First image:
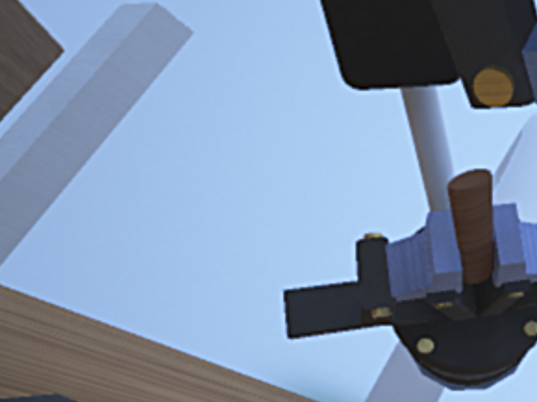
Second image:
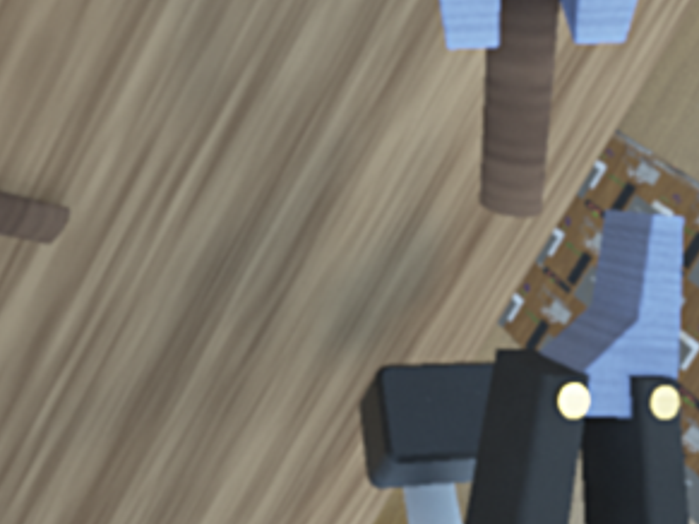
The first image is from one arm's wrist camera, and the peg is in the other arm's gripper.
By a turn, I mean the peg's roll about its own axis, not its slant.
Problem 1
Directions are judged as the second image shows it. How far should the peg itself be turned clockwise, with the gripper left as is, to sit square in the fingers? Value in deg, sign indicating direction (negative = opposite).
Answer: -17

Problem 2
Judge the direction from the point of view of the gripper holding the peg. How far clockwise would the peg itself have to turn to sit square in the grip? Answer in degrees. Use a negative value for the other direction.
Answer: -17

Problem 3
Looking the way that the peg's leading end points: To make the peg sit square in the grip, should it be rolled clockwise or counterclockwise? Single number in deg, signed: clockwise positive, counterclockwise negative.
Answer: -17

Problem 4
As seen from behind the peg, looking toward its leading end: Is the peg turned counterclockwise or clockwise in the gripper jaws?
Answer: Clockwise
